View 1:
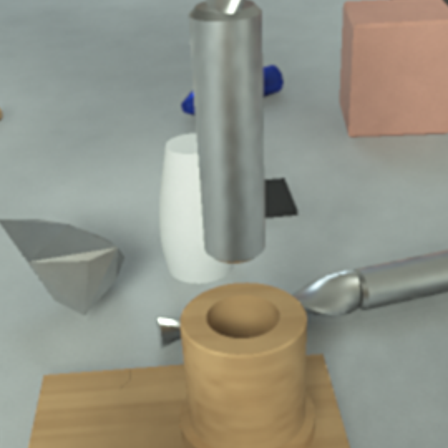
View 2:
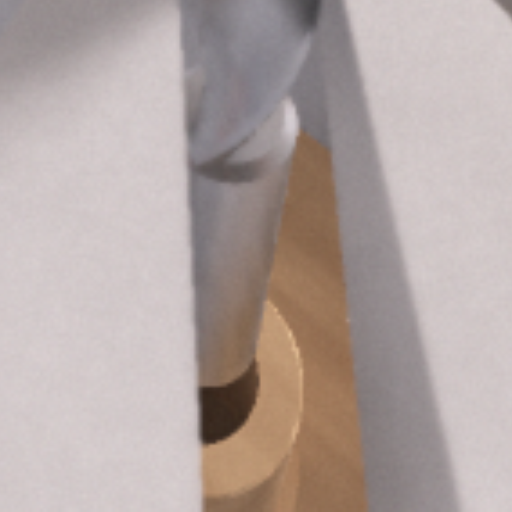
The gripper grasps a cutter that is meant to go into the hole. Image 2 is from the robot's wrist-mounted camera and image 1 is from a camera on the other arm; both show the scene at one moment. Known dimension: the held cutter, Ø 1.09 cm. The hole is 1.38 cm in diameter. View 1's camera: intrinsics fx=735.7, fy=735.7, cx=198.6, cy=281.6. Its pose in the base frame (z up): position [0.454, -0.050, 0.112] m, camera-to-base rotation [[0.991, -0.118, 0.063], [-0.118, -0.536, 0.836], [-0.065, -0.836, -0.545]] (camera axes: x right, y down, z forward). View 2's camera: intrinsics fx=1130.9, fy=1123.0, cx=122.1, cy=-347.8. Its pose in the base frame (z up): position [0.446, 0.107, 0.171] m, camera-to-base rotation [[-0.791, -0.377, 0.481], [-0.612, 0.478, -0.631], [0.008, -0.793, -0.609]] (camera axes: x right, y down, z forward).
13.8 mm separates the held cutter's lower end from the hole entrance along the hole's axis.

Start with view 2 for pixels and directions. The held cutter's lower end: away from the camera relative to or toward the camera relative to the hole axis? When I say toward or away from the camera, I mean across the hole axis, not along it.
toward

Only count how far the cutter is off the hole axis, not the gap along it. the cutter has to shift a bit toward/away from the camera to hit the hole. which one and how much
away, 1 mm
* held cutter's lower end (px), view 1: (234, 251)
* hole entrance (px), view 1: (242, 316)
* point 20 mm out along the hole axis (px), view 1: (239, 221)
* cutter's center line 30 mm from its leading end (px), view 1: (228, 85)
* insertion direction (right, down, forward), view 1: [0.07, 0.84, 0.54]
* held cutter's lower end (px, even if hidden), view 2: (205, 332)
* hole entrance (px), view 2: (196, 373)
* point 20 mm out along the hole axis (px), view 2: (206, 293)
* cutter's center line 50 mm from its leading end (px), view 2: (237, 53)
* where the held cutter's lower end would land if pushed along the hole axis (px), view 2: (198, 385)
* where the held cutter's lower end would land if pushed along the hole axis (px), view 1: (237, 314)

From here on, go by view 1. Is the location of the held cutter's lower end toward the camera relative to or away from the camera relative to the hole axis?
away

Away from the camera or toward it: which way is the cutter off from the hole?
away
